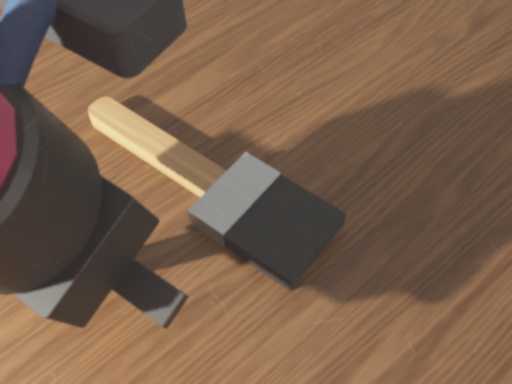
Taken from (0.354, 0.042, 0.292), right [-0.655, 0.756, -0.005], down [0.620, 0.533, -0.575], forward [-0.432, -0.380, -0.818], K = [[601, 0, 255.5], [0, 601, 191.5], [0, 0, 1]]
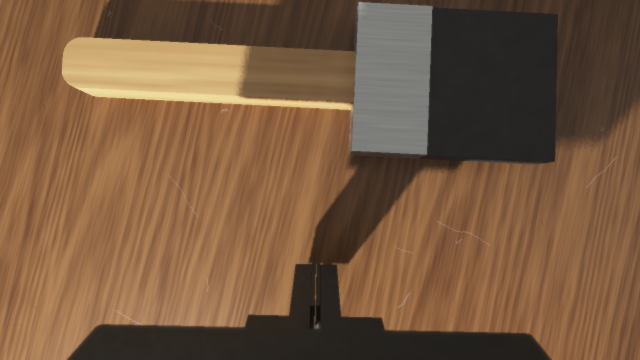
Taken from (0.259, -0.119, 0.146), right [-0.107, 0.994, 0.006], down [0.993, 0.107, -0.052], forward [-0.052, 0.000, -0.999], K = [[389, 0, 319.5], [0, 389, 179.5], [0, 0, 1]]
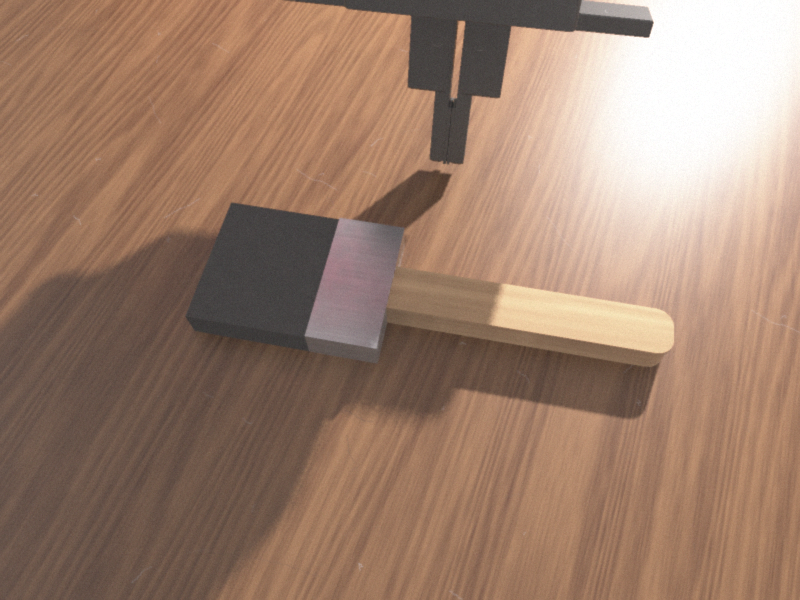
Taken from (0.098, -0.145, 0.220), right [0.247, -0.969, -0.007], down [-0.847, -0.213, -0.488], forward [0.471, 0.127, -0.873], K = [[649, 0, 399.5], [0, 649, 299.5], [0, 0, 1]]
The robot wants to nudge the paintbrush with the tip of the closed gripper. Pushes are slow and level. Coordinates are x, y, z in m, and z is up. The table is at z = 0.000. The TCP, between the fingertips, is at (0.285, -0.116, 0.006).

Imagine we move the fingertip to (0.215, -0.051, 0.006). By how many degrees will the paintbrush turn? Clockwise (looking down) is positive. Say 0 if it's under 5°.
-15

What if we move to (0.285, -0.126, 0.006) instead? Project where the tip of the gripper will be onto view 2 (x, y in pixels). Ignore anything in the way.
(288, 271)

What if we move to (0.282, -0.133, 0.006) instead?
(271, 258)

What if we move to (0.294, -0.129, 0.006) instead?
(277, 293)

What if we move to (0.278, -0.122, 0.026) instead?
(301, 261)

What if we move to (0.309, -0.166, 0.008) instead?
(169, 327)
